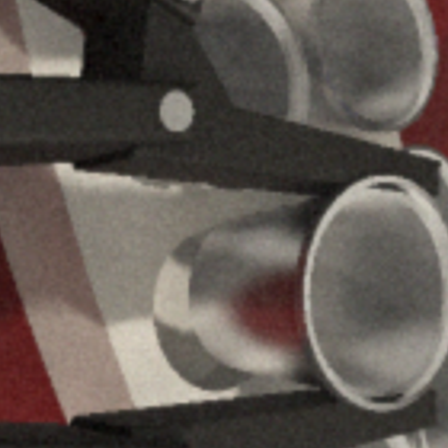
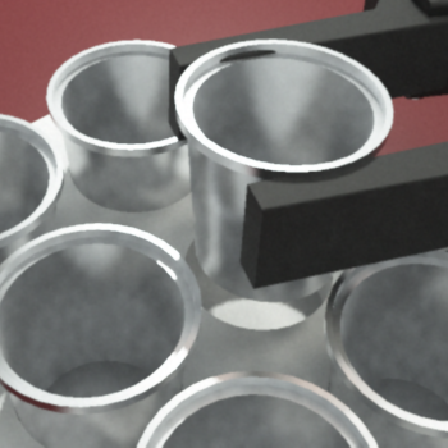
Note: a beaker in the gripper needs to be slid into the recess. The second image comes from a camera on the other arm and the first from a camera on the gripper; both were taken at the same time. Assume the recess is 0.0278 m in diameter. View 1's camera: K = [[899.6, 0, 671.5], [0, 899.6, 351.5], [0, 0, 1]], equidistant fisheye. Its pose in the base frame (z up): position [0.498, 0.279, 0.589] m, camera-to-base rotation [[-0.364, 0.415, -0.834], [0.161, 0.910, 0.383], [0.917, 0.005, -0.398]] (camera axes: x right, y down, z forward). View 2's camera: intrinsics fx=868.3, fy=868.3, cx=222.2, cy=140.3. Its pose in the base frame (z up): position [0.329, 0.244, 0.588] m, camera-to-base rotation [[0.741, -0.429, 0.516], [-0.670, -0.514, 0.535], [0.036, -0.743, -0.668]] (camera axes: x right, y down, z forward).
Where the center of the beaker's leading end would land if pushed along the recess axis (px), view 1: (218, 294)
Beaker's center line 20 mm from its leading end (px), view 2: (276, 161)
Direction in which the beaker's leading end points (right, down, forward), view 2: [-0.05, 0.77, 0.63]
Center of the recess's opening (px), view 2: (258, 267)
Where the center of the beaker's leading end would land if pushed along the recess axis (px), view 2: (263, 278)
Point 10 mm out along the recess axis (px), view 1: (254, 308)
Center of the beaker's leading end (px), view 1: (250, 292)
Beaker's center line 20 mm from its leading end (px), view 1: (330, 292)
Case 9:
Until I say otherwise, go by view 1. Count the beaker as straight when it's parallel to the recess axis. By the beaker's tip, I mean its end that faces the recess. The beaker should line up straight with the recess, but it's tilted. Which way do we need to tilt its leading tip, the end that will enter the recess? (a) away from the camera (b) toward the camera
b
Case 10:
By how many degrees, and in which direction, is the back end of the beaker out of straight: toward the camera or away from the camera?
2°, toward the camera
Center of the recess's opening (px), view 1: (218, 310)
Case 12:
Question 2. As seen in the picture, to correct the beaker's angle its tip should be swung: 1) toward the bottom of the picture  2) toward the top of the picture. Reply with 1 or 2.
1
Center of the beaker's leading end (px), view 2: (266, 246)
